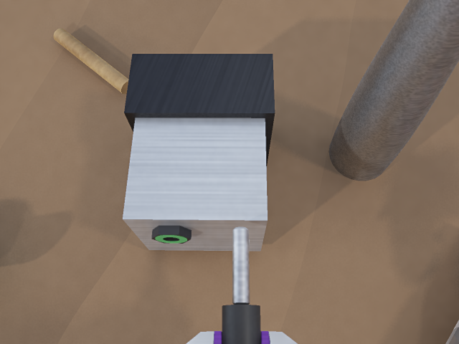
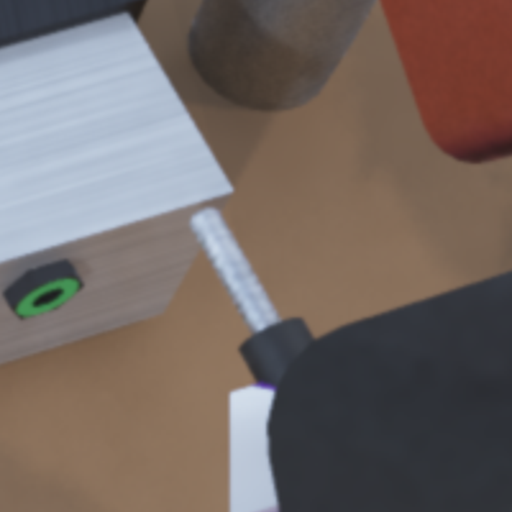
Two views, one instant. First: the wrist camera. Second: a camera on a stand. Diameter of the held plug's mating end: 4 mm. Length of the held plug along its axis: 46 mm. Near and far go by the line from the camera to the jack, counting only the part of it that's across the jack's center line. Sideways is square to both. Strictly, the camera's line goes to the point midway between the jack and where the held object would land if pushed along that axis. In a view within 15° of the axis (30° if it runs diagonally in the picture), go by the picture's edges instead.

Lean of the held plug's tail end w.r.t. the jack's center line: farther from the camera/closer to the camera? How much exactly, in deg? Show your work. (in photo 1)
If it were straight, the held plug would be seen about 74° from end-on
It's seen about 76° from end-on
Its tail end leans 76 - 74 = 2° farther from the camera, so its leading end points closer to the camera
So: Farther, 2°

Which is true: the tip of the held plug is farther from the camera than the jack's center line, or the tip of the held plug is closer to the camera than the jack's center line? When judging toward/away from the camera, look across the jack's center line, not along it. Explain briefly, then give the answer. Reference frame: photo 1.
Photo 1: leading end at (240, 228), jack at (171, 239)
Photo 2: leading end at (202, 214), jack at (47, 297)
Let g be the gap along the axis, d the offset away from photo 1's camera, and s the offset to the right in photo 1
s ≈ 17.6 mm
In photo 1 it looks -3.5 mm out along the axis: 0.97 g + 0.25 d - 0.02 s = -3.5
In photo 2 it looks 22.0 mm across the axis (right is positive): -0.49 d + 0.87 s = 22.0
Solving: g = 0.3 mm, d = -13.6 mm
So: Closer

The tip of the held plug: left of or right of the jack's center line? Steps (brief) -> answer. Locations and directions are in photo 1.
Leading end at (240, 228), jack at (171, 239)
Gap along the axis ≈ 0.2 mm
Pushed straight in, it lands at (240, 227)
Its miss has a component of 68.6 px right
Scale that way ≈ 3.89 px/mm
Offset = 68.6 / 3.89 = 17.6 mm
So: Right
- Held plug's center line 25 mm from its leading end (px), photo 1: (241, 339)
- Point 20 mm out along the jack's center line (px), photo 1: (165, 317)
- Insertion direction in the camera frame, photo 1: [0.01, -0.91, 0.41]
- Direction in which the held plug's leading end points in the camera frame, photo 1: [0.00, -0.93, 0.37]
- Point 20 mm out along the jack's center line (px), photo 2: (118, 430)
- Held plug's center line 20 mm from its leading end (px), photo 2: (279, 349)
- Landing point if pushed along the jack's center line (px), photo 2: (201, 212)
